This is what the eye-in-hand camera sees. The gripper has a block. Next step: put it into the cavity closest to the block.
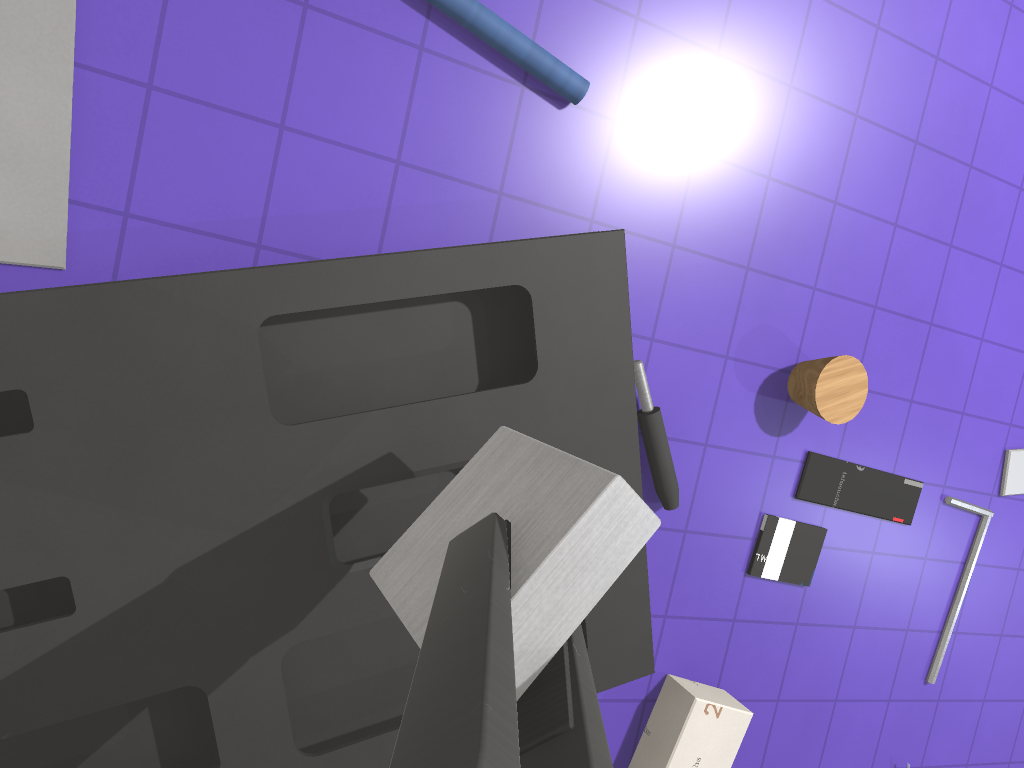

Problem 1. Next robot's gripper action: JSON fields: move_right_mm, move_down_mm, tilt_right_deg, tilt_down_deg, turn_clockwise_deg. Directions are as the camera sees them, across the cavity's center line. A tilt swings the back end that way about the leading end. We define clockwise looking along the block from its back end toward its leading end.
{"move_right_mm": 0.3, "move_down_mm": 6.9, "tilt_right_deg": -2, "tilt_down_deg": 1, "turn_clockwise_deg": 37}
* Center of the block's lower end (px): (457, 515)
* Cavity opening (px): (428, 510)
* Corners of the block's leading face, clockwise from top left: (502, 423), (539, 462), (410, 609), (367, 573)
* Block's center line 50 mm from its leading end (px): (547, 588)
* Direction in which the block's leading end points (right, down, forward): [-0.41, -0.12, 0.90]
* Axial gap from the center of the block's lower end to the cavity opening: 26 mm
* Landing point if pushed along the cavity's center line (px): (427, 487)
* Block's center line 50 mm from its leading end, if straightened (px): (540, 594)
